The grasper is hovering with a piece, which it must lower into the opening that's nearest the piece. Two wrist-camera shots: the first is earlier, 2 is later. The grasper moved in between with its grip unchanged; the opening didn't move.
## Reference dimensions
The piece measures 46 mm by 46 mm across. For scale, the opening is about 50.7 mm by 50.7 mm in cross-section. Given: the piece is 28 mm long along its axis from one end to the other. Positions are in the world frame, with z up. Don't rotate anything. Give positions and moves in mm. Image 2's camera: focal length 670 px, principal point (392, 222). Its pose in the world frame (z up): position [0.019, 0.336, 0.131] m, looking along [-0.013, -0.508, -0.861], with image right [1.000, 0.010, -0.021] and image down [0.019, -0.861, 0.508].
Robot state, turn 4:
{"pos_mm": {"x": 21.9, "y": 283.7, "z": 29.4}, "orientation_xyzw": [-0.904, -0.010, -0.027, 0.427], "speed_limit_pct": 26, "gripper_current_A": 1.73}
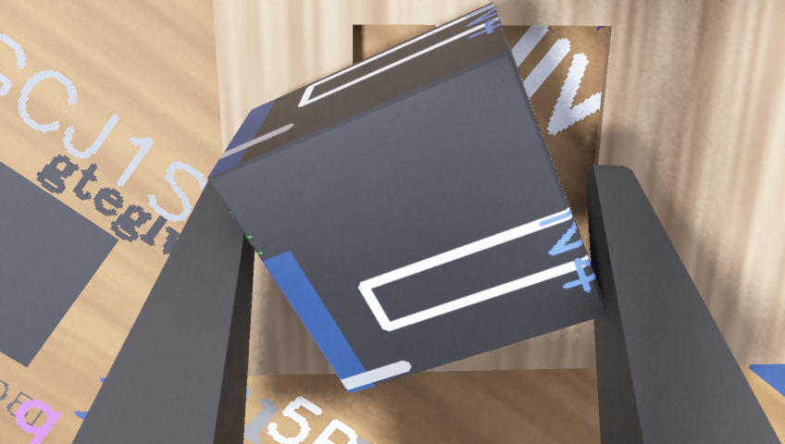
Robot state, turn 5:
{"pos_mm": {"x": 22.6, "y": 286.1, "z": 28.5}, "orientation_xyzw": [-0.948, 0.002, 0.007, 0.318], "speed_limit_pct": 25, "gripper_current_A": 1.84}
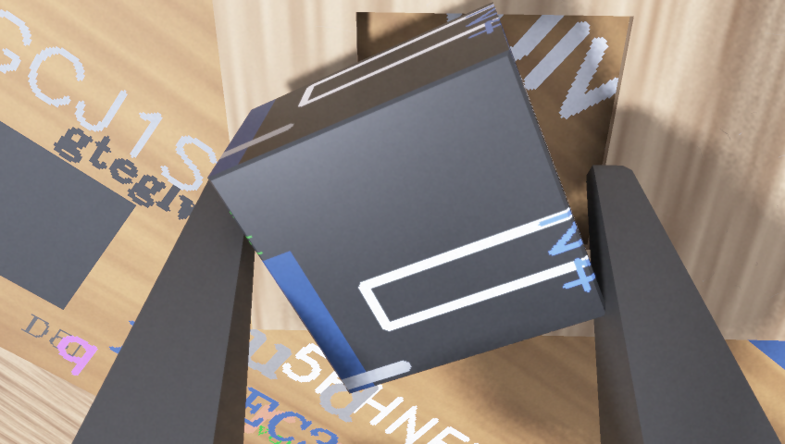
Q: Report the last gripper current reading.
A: 1.84 A

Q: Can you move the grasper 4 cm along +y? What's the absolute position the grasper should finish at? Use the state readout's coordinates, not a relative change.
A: {"x": 22.6, "y": 326.1, "z": 28.5}

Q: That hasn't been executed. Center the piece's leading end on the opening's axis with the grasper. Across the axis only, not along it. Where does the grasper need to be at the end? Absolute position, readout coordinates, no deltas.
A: {"x": 35.6, "y": 286.4, "z": 28.5}
